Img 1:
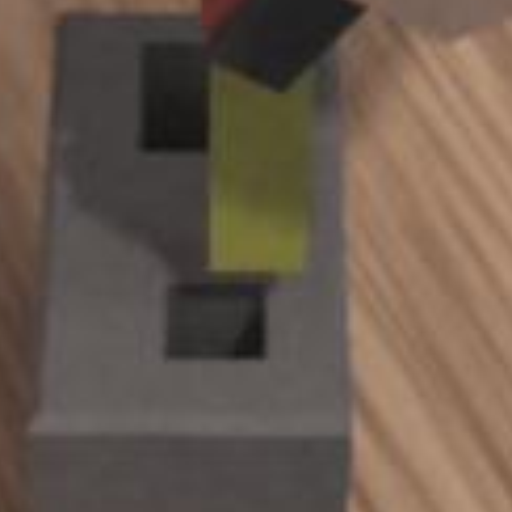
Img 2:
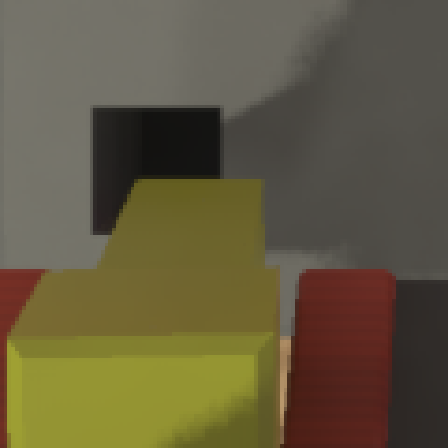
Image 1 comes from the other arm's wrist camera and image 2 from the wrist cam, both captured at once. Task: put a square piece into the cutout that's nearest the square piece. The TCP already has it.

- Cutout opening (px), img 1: (215, 321)
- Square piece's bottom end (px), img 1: (256, 238)
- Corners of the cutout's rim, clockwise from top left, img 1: (166, 283), (266, 284), (266, 360), (164, 359)
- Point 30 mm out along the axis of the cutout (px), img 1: (217, 138)
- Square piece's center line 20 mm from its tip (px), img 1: (259, 104)
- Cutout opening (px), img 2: (156, 171)
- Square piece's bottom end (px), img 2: (200, 241)
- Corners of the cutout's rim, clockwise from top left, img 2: (90, 106), (222, 106), (222, 236), (91, 235)
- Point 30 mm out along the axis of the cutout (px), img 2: (98, 236)
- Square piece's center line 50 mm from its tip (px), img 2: (160, 396)
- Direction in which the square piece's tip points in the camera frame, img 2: [-0.08, -0.07, 0.99]
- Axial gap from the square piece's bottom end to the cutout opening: 9 mm
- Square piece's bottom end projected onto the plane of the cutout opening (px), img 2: (213, 222)
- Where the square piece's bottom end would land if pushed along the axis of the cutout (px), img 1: (255, 288)
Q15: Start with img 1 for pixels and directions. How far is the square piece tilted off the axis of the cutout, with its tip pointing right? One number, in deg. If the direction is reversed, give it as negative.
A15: 0
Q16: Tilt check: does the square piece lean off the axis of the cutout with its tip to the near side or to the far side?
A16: Near side
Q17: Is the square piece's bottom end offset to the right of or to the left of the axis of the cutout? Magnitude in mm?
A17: Right, 5 mm
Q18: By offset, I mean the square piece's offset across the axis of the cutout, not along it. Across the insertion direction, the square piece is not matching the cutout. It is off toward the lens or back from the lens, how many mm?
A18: Back from the lens, 5 mm.
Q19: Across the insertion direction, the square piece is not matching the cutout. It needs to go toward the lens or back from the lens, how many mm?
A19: Toward the lens, 5 mm.
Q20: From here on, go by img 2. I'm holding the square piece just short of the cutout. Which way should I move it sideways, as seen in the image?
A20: Left.
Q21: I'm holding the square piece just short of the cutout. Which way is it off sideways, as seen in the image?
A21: Right.
